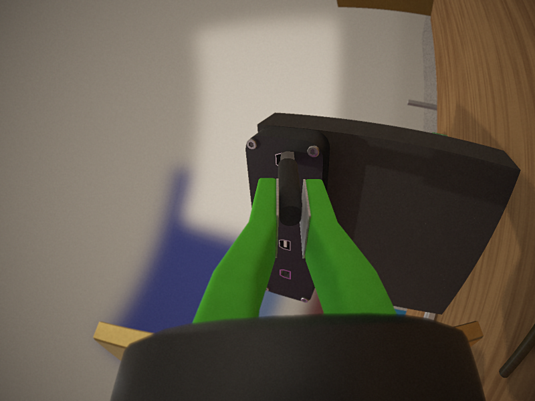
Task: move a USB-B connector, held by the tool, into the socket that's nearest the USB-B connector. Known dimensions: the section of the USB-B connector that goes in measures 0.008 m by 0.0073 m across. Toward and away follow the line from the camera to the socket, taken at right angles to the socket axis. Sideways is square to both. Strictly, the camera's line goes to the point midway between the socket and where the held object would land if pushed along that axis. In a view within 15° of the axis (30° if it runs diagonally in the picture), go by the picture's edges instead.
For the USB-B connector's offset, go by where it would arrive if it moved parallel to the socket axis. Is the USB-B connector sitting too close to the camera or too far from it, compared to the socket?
Too close
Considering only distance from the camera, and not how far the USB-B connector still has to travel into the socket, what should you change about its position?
Move it farther from the camera
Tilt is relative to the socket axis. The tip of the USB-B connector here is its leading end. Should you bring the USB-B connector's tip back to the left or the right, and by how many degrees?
The right, 19°
